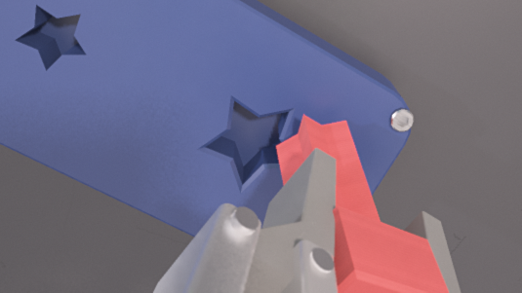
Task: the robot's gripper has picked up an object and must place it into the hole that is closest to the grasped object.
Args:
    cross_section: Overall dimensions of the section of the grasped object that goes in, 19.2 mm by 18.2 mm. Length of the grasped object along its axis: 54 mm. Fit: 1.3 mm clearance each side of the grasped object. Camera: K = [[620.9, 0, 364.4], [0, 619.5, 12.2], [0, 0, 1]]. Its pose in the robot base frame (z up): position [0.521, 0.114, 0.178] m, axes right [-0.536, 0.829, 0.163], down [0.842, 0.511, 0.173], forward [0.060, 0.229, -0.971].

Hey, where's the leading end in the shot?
(314, 141)
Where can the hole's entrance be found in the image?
(253, 143)
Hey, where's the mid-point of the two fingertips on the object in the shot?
(355, 213)
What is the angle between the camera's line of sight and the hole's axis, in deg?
22
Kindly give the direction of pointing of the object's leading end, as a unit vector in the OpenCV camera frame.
[-0.25, -0.51, 0.82]
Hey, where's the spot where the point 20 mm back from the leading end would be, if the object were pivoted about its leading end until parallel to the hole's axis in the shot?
(321, 173)
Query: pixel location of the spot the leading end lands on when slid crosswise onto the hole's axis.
(252, 150)
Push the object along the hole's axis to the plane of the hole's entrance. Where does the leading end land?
(313, 134)
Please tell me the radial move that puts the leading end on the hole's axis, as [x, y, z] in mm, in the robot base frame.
[9.9, -12.7, 0.0]
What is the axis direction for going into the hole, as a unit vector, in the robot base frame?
[0.00, 0.00, -1.00]
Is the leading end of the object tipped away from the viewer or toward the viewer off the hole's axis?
toward
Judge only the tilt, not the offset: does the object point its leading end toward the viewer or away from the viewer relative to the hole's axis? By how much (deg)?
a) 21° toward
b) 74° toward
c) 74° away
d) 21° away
a
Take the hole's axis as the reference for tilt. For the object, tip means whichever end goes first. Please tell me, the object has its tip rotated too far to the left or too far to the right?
Too far to the left.
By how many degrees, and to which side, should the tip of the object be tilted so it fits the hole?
4° to the right
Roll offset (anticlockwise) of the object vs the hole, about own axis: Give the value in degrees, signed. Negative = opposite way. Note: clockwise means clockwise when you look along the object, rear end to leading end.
-3
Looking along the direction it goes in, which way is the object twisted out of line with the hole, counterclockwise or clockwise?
It's twisted 3° clockwise out of line.
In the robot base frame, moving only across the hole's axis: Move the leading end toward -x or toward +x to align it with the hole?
+x
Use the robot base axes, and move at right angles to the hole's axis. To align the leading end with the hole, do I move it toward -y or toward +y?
-y
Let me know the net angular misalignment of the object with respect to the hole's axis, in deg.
22
